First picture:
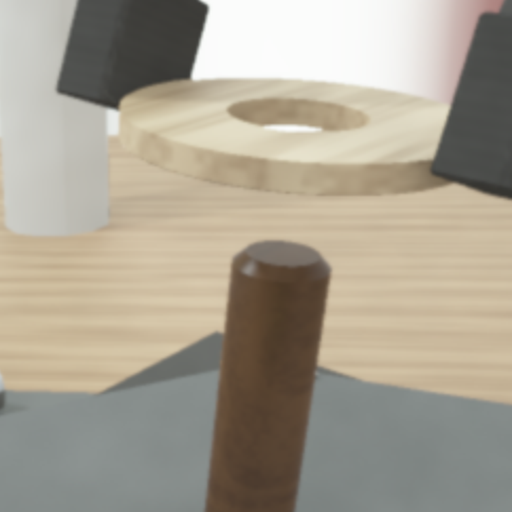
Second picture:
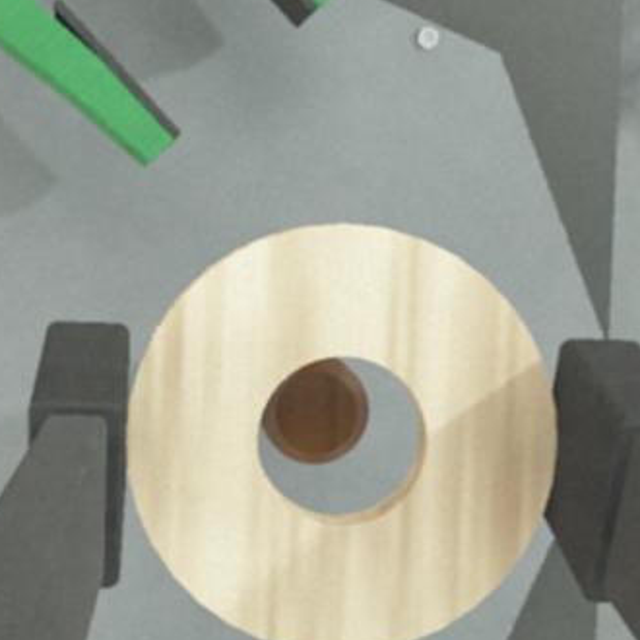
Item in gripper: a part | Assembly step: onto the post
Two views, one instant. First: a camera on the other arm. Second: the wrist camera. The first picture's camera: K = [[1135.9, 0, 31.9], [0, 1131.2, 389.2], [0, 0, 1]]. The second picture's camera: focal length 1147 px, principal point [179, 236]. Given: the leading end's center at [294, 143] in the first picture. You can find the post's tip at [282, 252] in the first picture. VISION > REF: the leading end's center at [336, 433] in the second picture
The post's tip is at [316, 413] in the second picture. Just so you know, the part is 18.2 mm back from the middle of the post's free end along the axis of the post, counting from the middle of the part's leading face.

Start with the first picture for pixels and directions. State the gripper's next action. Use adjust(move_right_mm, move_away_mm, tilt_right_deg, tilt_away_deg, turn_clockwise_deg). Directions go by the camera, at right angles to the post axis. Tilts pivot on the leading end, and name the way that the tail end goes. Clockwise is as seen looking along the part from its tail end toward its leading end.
adjust(0.4, 0.8, 0, 0, 0)
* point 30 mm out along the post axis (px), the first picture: [307, 64]
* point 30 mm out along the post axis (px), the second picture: [351, 461]
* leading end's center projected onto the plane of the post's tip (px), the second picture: [317, 407]
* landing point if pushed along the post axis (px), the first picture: [280, 254]

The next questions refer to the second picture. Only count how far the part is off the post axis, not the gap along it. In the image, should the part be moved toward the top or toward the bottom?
Bottom

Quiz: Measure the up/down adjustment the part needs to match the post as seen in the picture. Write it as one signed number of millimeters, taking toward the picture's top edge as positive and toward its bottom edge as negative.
-0.9 mm
